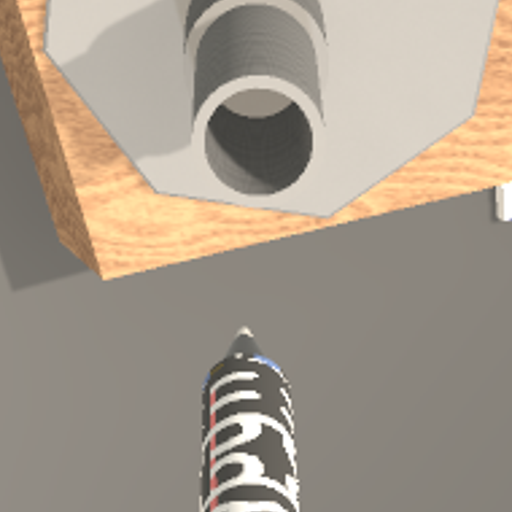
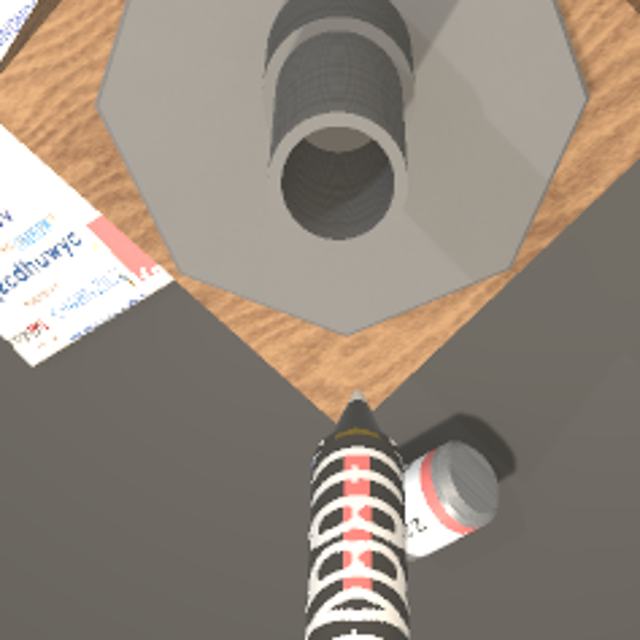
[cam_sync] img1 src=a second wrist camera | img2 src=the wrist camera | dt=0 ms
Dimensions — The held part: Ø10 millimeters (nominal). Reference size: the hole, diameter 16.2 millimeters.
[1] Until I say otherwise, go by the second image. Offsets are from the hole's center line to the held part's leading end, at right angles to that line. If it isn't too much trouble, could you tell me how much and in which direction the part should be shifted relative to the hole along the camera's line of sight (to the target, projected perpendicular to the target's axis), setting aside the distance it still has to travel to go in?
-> 0.8 mm away from the camera
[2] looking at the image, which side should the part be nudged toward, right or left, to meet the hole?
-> left
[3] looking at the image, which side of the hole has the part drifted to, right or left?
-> right
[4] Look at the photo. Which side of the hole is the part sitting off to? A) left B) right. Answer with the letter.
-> B
